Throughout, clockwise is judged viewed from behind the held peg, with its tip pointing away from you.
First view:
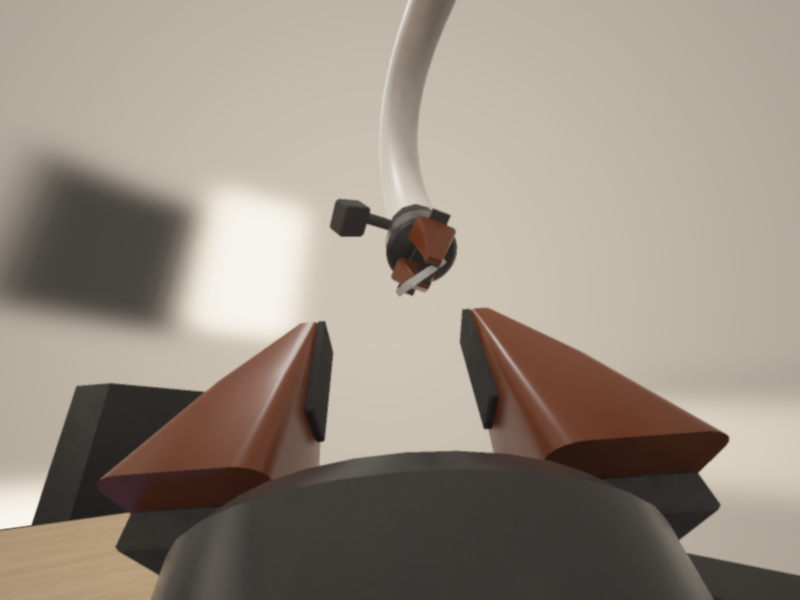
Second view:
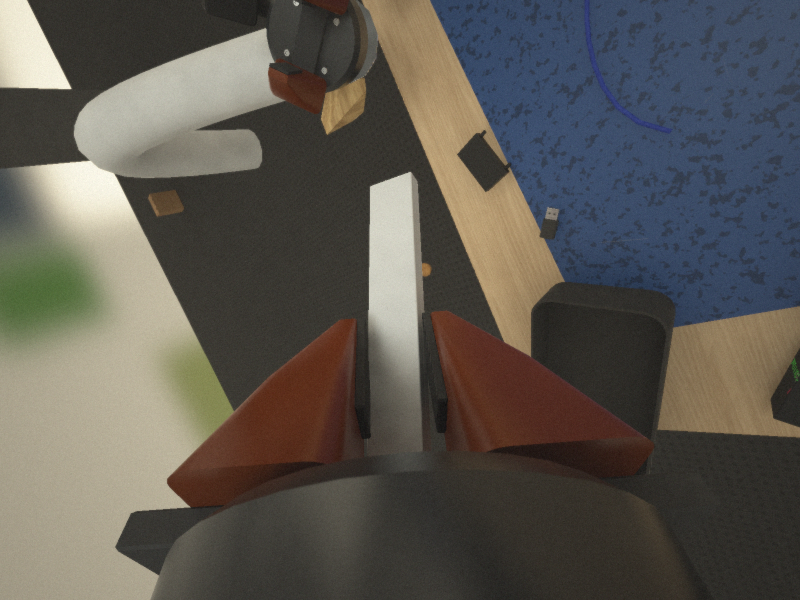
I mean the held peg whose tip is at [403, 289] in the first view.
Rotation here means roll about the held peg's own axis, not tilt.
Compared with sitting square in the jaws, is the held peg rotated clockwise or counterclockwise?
counterclockwise

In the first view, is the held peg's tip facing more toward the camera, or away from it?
toward

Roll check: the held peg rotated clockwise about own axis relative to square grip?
no
